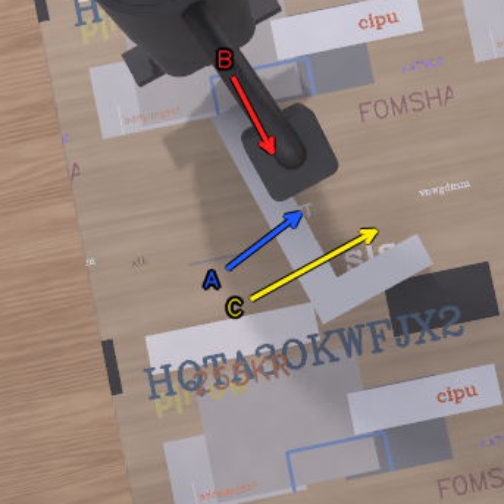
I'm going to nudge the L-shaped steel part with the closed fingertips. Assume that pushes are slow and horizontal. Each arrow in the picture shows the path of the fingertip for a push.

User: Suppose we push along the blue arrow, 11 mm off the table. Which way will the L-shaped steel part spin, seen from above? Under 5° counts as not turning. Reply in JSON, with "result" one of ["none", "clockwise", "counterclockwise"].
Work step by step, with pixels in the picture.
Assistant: The push goes from (228, 267) to (298, 214).
In the picture, it goes mostly right.
The center of mass is at (311, 230).
The push's line passes above the center of mass.
Pushing right, above the center of mass, turns it clockwise.
Answer: {"result": "clockwise"}
